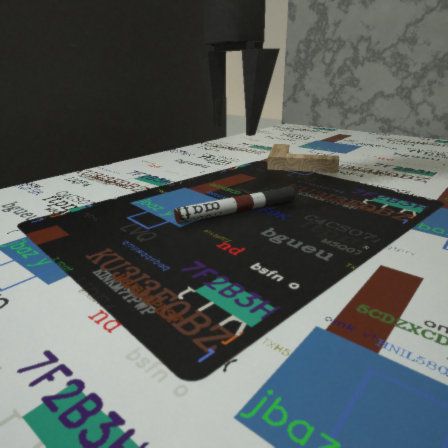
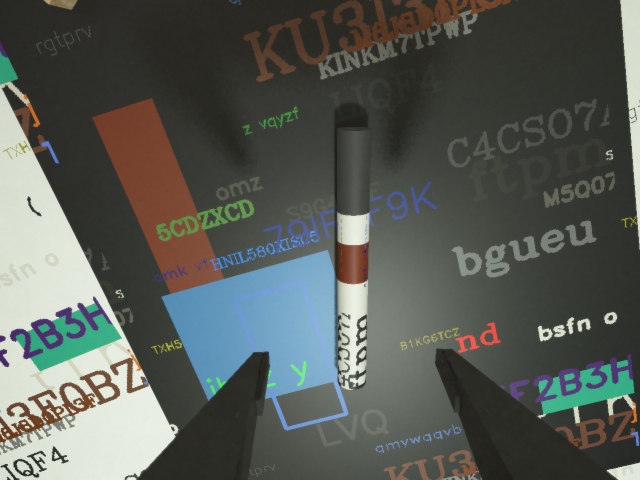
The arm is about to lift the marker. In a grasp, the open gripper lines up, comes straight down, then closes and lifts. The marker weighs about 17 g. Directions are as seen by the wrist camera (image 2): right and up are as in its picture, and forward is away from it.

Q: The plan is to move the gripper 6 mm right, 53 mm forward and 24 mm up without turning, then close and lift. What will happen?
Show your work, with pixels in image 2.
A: Open fingertips: (294, 280) and (421, 278)
Their height above the table: 28 mm
Way in: clear.
Between the pads: nothing. They close 11 mm short of it.
Answer: The fingers miss it, and close on air.
